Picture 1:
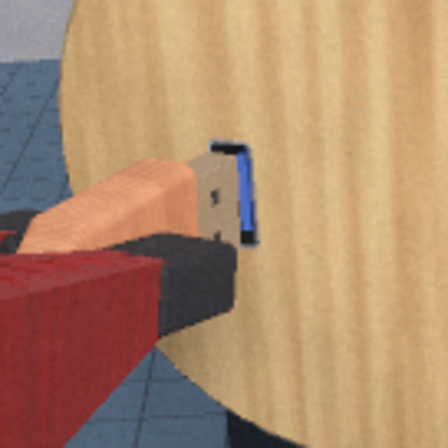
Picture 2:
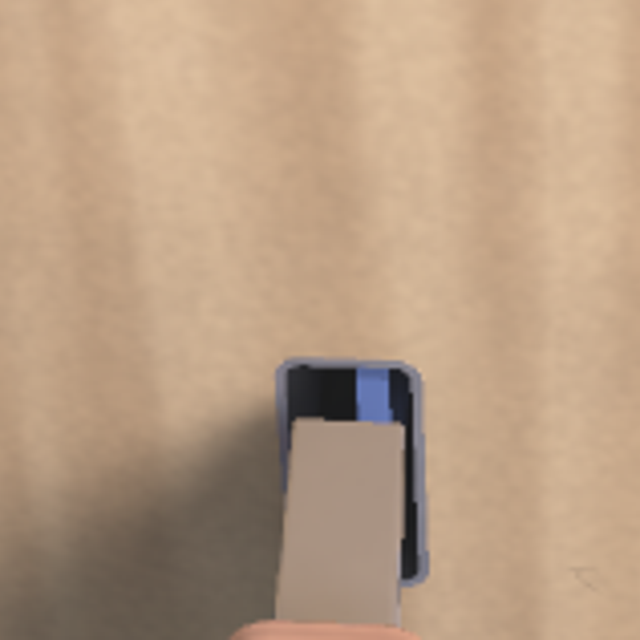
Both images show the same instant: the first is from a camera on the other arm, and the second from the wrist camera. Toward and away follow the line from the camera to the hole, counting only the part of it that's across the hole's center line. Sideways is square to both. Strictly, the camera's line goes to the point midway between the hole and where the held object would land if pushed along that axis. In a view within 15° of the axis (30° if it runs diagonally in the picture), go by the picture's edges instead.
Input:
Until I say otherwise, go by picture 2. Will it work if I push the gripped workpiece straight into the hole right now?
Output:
Not yet. Turn the gripped workpiece 3 degrees counterclockwise, as seen from its rear end. Then push it straight in.
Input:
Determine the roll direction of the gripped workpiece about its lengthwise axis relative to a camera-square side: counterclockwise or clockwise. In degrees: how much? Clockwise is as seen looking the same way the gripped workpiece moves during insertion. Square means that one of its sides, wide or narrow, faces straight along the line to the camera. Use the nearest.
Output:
3 degrees counterclockwise
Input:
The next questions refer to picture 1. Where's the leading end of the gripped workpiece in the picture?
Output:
(223, 201)
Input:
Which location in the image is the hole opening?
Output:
(233, 194)
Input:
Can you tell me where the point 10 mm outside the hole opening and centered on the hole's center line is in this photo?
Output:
(189, 221)
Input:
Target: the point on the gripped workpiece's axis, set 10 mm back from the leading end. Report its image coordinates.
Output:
(180, 228)
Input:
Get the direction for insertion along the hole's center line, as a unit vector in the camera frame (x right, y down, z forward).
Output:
[0.46, -0.36, 0.81]
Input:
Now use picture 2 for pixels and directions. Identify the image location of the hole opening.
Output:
(353, 474)
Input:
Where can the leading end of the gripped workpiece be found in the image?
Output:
(348, 521)
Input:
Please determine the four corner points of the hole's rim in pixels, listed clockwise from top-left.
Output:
(284, 363), (411, 368), (419, 580), (298, 575)
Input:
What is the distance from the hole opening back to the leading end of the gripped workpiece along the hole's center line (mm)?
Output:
2.4
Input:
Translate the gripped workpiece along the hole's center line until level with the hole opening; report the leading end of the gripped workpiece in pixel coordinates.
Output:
(353, 475)
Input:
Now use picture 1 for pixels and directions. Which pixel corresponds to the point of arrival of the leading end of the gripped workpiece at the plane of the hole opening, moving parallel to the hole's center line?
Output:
(233, 194)
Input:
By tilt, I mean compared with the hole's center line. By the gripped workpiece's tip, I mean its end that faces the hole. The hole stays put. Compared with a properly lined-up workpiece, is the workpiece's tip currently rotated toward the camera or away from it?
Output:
The tip is rotated 2° away from the camera.
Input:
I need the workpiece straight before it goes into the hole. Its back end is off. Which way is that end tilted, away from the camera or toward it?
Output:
Toward the camera.
